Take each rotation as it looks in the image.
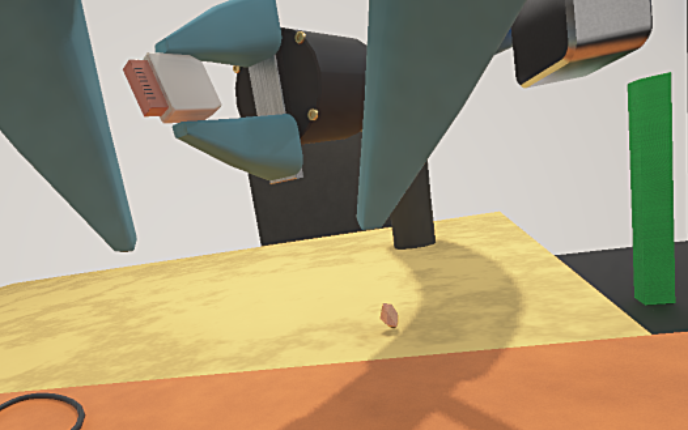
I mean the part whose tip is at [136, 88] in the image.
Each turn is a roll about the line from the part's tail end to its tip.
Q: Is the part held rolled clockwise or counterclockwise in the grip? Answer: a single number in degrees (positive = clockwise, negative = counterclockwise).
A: -18

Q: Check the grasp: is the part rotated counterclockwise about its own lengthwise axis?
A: yes
